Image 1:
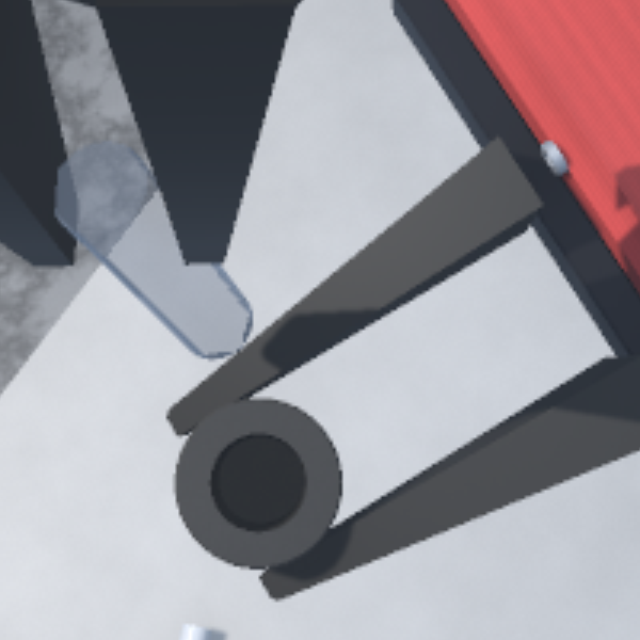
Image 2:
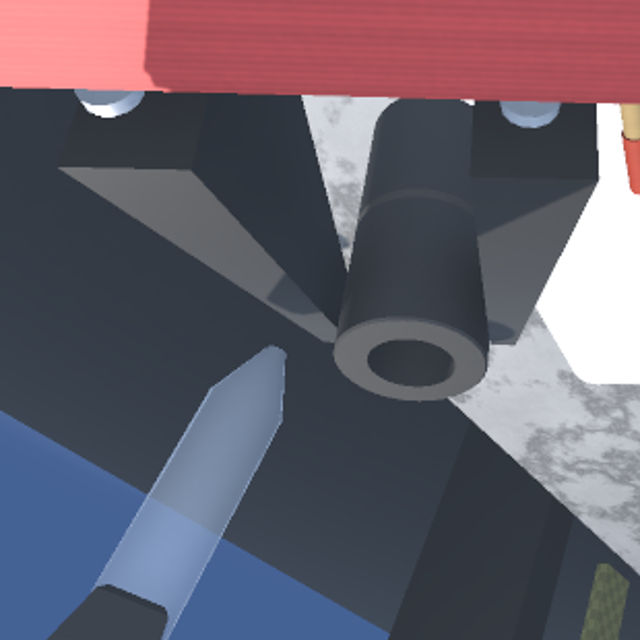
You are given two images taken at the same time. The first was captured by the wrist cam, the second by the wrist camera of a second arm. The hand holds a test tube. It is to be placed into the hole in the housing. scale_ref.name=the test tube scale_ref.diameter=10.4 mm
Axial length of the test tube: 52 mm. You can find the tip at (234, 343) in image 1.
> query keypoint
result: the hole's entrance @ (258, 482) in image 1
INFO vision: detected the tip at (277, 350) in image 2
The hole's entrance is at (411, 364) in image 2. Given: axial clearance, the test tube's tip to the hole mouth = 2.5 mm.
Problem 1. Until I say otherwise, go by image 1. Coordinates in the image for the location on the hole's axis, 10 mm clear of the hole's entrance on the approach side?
(257, 484)
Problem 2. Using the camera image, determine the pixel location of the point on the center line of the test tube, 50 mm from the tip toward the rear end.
(105, 195)
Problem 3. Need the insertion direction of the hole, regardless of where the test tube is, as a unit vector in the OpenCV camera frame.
[-0.01, 0.18, 0.98]
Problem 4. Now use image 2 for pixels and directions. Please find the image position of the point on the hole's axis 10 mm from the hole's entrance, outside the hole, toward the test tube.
(405, 420)
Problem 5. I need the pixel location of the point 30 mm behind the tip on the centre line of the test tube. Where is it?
(167, 547)
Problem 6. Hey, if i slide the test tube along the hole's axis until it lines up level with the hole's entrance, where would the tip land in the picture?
(280, 336)
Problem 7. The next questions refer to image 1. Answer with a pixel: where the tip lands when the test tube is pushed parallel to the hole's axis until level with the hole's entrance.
(234, 345)
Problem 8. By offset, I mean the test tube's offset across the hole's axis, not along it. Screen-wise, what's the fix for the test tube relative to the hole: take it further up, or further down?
Take it further down on the screen.
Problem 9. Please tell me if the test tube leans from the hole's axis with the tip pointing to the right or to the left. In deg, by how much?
right, 13°
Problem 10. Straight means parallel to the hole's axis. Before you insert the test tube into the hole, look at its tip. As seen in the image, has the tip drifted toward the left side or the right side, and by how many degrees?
The right side, 13 degrees
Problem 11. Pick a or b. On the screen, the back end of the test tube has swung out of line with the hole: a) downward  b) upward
b
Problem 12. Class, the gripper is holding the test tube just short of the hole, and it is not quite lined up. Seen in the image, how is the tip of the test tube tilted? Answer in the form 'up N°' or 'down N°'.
down 12°
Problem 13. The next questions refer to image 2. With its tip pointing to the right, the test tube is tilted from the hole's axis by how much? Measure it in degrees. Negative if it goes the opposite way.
15
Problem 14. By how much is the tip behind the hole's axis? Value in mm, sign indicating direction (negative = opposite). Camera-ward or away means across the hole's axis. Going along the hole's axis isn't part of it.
-1.9
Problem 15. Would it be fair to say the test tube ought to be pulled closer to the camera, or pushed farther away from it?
pushed
